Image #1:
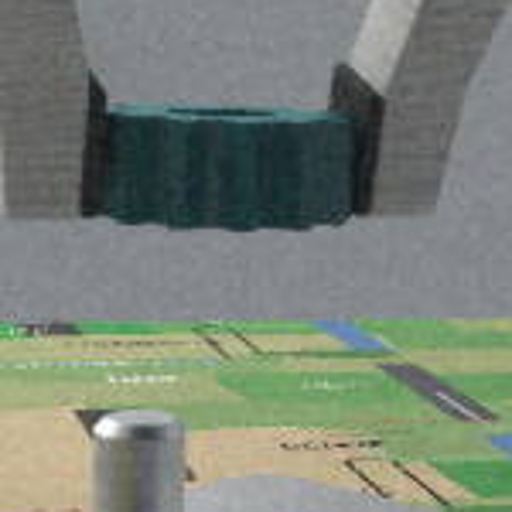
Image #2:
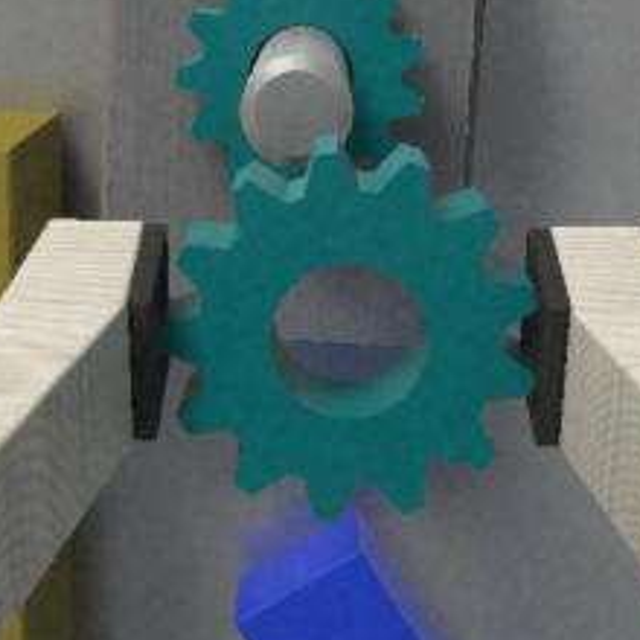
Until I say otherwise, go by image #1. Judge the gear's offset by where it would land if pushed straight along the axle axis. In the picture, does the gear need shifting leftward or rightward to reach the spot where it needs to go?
It needs shifting leftward.

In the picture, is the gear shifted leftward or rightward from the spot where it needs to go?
It's shifted rightward.

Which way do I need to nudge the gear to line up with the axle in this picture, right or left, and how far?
Left, 9 mm

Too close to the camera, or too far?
Too close.

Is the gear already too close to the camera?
Yes
